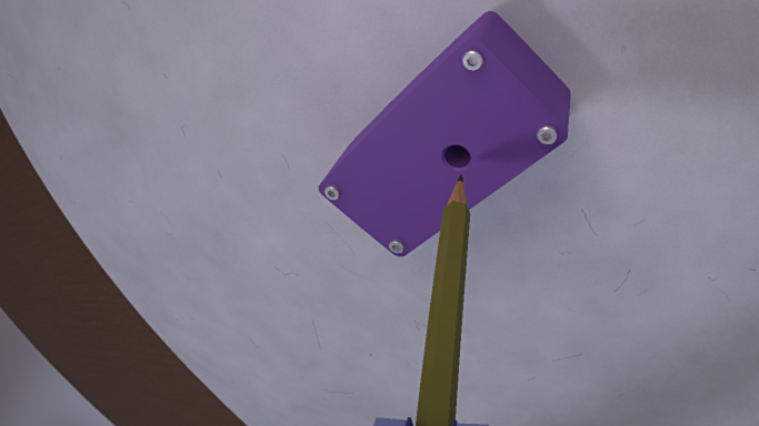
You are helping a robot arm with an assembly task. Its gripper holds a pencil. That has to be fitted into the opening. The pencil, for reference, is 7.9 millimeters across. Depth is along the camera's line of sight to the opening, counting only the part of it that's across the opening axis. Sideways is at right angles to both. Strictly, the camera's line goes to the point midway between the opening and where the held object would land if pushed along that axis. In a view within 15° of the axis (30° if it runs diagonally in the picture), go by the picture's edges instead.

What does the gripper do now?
Tilt the pencil's rear end 8.5 degrees left, pivoting on its leading end. Move the pencil 3 mm left. Then guide it straight in.
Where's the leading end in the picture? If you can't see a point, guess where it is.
[460, 175]
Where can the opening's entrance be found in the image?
[456, 157]
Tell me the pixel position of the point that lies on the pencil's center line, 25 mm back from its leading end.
[454, 230]
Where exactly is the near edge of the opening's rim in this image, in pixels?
[460, 147]
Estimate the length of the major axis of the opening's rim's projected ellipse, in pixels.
27
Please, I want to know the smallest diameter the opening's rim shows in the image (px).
22
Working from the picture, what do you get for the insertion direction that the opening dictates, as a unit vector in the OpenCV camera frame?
[0.15, -0.57, 0.81]
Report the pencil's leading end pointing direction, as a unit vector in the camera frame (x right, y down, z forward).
[0.01, -0.61, 0.79]
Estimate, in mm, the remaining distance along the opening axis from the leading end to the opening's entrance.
8 mm
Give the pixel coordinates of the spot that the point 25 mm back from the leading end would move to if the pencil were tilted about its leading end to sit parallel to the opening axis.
[441, 226]
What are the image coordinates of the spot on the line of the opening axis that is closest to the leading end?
[451, 171]
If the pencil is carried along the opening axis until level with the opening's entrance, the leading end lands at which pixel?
[466, 162]
